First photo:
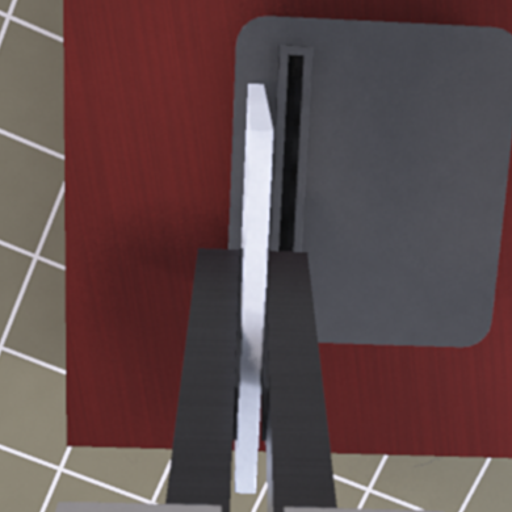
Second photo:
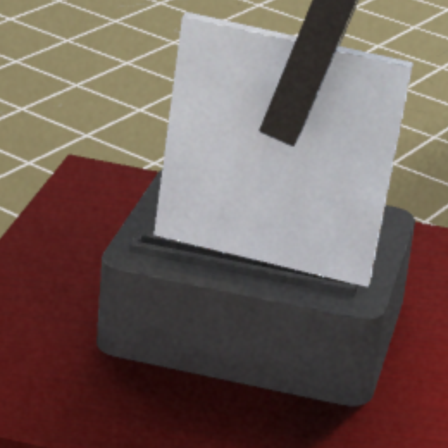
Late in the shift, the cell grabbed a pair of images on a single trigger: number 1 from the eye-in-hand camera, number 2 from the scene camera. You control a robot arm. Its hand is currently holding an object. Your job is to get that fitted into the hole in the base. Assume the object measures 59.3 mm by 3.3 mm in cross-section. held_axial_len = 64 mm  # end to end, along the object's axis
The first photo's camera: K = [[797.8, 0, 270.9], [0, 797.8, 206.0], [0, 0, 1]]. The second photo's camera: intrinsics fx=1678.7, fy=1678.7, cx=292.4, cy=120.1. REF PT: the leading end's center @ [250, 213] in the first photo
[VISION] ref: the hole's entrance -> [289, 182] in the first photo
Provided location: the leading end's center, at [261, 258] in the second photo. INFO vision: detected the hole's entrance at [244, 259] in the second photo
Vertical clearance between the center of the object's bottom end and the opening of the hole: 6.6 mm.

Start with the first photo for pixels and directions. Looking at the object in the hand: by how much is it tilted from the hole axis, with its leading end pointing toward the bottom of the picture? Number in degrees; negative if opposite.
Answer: -3
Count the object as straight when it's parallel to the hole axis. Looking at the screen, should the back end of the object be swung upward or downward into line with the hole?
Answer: upward
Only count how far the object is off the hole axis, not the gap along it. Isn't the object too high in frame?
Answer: No
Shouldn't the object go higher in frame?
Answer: Yes
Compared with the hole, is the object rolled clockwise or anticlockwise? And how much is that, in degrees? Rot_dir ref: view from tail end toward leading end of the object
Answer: 0°
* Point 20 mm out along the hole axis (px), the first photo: [294, 199]
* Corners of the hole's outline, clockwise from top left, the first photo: [288, 54], [304, 55], [290, 302], [275, 302]
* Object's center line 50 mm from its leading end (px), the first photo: [252, 290]
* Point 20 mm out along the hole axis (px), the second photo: [251, 195]
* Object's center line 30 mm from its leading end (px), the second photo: [277, 159]
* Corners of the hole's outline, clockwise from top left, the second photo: [142, 235], [351, 277], [349, 283], [138, 241]
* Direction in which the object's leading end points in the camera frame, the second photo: [-0.15, 0.89, 0.43]
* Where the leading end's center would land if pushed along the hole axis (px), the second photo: [259, 279]
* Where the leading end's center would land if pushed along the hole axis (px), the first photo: [250, 207]
